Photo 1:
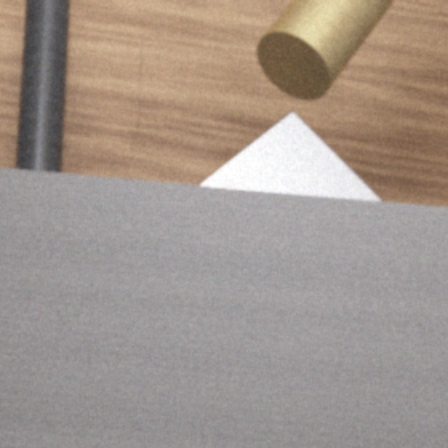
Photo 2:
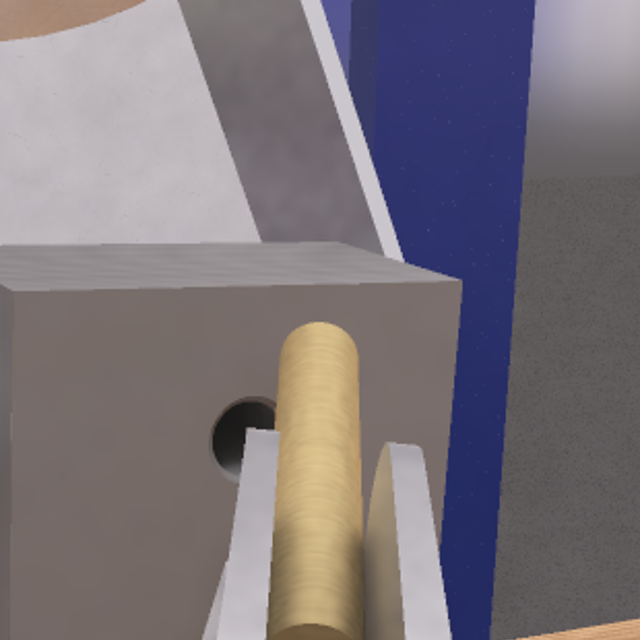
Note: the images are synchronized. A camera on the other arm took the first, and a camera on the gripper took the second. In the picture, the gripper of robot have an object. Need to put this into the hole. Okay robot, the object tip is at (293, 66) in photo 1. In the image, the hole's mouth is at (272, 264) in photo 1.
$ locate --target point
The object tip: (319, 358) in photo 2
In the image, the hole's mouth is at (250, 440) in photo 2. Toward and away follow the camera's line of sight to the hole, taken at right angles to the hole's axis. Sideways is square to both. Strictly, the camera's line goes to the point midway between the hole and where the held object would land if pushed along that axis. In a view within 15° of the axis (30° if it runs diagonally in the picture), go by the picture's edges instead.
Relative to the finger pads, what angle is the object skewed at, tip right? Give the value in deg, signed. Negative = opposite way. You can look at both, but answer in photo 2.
0

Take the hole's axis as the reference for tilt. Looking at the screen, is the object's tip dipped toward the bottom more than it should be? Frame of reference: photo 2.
No

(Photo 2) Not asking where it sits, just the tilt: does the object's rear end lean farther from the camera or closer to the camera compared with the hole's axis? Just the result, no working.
closer

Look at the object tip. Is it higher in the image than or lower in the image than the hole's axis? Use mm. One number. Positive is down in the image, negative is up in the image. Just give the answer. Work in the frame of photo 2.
-9.6

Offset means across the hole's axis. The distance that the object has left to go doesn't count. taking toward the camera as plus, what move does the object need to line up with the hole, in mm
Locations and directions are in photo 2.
-5.0 mm

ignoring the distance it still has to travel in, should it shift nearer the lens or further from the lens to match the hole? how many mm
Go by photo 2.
further from the lens, 5.0 mm
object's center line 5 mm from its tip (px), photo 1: (322, 28)
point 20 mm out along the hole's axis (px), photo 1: (287, 59)
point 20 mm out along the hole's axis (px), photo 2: (348, 497)
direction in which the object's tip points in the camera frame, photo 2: [0.02, -0.47, 0.88]
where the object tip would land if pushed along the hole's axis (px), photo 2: (255, 330)
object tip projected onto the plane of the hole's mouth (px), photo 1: (282, 215)
